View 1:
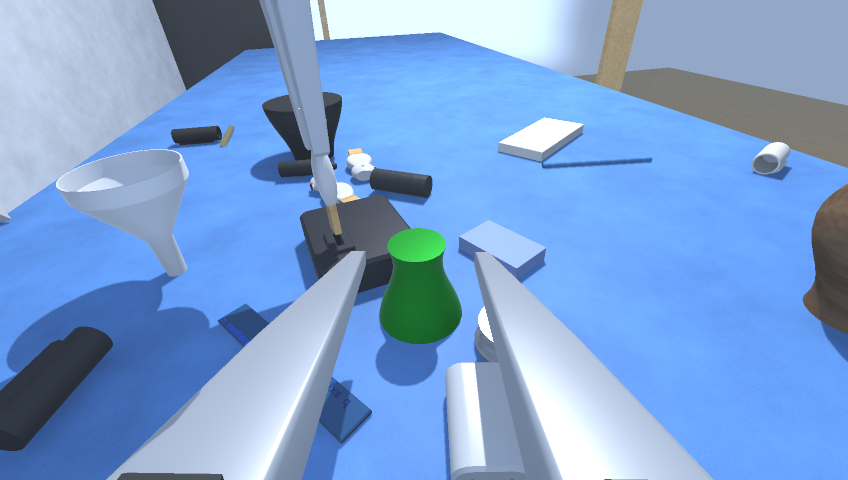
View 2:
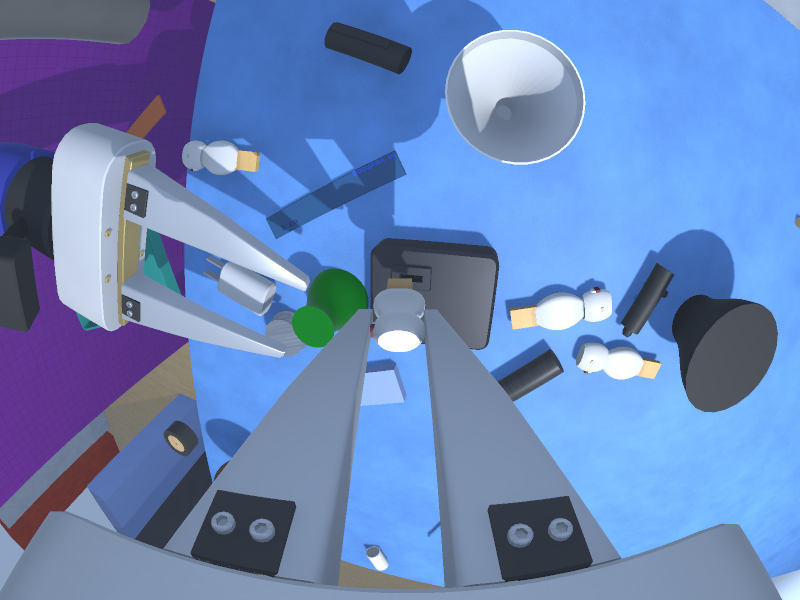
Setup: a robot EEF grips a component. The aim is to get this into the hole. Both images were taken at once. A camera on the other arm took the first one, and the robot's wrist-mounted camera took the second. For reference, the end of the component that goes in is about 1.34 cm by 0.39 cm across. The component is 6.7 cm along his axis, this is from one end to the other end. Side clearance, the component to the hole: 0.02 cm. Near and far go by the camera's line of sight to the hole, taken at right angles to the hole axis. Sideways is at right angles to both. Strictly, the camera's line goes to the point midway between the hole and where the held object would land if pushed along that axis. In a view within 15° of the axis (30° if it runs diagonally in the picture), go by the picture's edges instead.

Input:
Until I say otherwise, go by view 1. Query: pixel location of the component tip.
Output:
(336, 230)
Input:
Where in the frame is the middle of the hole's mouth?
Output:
(338, 239)
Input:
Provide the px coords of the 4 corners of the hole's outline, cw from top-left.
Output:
(332, 234), (339, 232), (344, 244), (337, 246)
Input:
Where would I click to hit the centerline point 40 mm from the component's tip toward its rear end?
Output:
(320, 161)
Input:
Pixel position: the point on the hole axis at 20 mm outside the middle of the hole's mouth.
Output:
(332, 210)
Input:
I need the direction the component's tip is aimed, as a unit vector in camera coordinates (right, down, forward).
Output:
[0.11, 0.91, 0.41]
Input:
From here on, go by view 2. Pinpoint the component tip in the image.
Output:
(399, 281)
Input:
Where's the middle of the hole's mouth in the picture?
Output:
(411, 278)
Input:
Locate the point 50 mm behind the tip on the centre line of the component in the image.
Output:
(399, 321)
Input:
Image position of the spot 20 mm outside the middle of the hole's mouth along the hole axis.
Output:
(404, 290)
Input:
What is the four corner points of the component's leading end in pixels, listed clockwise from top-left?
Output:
(388, 278), (411, 278), (411, 284), (388, 284)
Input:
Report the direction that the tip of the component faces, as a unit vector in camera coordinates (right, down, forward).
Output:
[0.01, -0.39, 0.92]
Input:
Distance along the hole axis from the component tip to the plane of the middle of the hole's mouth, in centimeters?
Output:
0.9 cm
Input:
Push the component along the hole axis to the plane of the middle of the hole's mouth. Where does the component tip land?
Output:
(403, 276)
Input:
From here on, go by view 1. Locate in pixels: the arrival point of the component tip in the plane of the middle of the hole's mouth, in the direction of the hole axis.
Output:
(339, 243)
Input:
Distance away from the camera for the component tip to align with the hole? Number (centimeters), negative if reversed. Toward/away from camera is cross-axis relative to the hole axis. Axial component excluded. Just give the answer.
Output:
+0.5
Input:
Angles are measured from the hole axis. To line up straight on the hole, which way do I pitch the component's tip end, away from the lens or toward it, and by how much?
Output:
Away from the lens, 11°
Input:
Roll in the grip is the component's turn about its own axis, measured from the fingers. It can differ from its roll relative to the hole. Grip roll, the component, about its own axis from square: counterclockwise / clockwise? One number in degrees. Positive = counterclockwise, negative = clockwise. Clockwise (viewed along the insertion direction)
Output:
0
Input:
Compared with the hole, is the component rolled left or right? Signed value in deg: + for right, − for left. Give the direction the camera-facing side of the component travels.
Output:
+1
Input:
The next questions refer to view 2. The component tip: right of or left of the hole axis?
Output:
Left
